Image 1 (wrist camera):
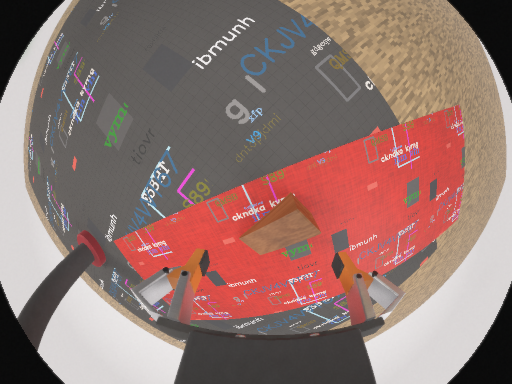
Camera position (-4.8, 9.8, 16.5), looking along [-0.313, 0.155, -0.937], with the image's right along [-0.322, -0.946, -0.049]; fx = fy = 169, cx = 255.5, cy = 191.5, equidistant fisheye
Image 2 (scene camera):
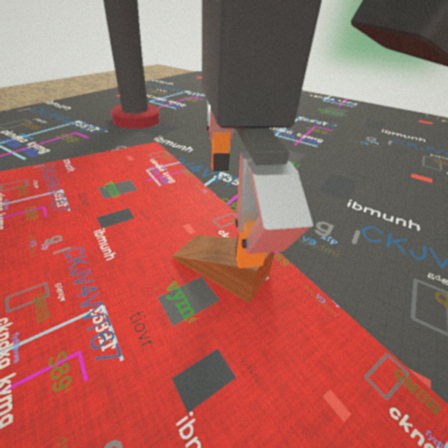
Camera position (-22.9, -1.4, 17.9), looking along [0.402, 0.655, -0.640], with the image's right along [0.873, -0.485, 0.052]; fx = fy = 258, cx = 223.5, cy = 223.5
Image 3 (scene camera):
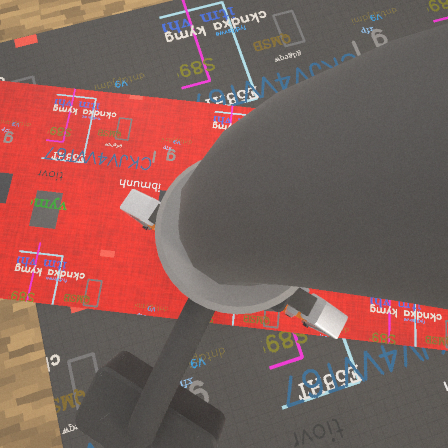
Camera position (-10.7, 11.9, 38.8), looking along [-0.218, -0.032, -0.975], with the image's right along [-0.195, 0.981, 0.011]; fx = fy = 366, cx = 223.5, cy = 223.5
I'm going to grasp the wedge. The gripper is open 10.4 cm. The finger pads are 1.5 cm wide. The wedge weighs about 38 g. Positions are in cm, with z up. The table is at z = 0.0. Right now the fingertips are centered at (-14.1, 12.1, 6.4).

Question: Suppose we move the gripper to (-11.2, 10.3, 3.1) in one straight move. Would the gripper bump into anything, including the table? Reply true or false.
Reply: false

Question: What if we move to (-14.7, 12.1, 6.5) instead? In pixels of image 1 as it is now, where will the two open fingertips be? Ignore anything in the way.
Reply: (212, 262) and (333, 264)

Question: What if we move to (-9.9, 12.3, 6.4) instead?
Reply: (181, 213) and (324, 219)

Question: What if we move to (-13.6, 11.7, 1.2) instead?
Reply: (223, 219) and (319, 222)

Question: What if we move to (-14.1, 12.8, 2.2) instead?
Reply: (214, 230) and (313, 234)
